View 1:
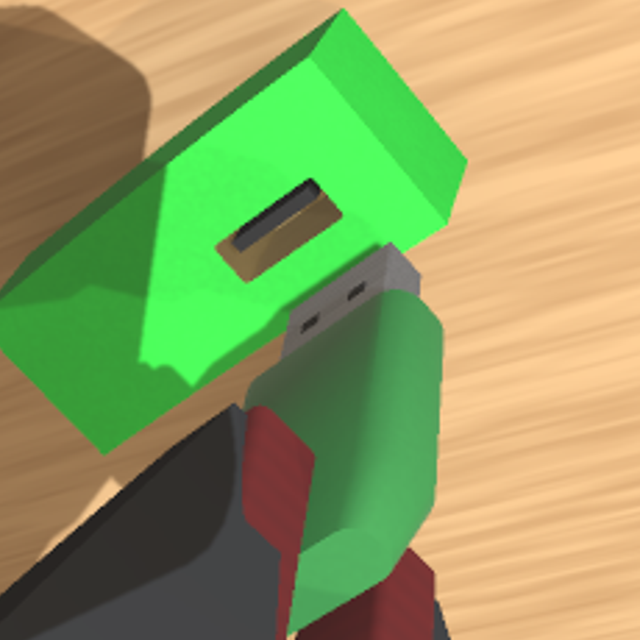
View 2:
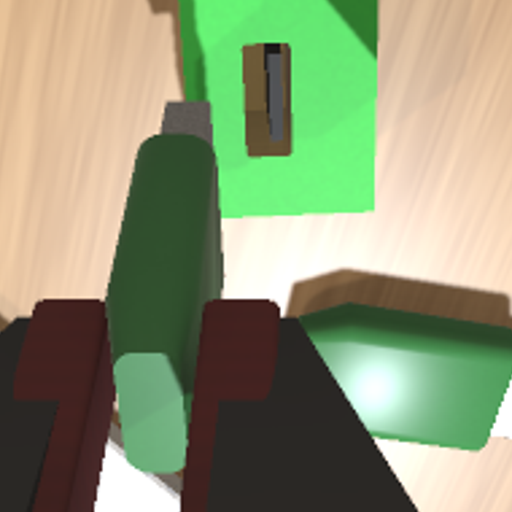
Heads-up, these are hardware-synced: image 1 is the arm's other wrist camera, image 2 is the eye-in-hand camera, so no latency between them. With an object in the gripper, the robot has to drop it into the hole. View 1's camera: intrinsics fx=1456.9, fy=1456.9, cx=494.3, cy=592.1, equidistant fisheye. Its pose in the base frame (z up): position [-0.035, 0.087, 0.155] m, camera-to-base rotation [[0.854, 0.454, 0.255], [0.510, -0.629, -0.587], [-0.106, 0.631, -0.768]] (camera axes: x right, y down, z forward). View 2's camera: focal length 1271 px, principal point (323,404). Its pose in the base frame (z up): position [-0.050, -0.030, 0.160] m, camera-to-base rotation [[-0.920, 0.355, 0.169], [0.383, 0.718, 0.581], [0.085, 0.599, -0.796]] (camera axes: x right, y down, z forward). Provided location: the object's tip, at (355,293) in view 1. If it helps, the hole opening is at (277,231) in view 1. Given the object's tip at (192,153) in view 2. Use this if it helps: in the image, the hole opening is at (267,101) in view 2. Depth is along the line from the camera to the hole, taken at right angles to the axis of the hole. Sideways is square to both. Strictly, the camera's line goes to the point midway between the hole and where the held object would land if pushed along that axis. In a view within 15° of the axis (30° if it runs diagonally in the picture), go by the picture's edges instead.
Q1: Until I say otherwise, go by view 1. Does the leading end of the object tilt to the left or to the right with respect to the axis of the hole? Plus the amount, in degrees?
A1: left, 6 degrees
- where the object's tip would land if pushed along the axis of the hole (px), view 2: (192,137)
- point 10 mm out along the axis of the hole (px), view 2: (272,143)
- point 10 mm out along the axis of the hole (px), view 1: (250,281)
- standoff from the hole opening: 3.6 mm
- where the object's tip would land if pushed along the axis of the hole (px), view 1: (362,275)
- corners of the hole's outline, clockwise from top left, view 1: (212,247), (311,175), (345,216), (246,285)
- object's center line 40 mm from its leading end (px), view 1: (310,581)
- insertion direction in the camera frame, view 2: [-0.09, -0.60, 0.80]
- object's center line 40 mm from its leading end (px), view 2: (152,410)

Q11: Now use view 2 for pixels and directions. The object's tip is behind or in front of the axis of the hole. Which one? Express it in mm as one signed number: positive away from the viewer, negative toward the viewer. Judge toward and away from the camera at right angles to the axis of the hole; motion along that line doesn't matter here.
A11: 3.6

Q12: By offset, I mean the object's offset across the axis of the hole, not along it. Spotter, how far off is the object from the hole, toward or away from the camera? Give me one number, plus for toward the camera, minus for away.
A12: -3.6 mm
